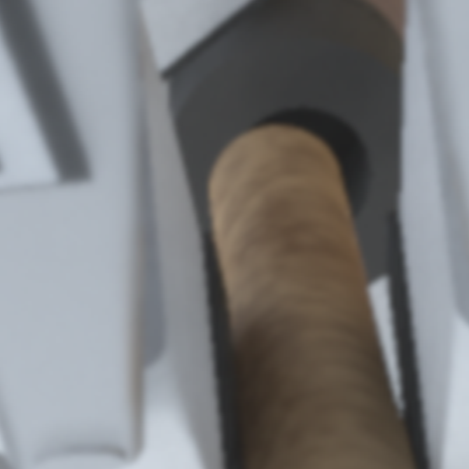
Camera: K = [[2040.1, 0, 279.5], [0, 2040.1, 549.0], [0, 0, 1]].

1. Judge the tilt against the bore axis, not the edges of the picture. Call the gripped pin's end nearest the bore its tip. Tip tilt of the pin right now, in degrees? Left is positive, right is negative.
+2°
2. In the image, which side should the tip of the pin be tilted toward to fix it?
Right
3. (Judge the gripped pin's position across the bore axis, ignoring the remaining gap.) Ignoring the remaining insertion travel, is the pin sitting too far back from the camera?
No.
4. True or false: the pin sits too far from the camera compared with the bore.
False
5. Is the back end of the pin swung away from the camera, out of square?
Yes
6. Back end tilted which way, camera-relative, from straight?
Away from the camera.
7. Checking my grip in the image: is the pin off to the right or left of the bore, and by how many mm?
Left, 2.4 mm
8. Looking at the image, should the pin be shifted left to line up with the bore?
No
